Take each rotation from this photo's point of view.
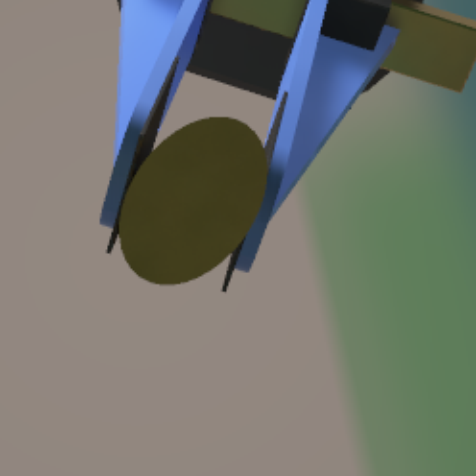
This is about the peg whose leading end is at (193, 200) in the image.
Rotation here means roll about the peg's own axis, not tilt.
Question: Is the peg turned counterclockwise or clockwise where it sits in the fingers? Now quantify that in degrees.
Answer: 17° clockwise
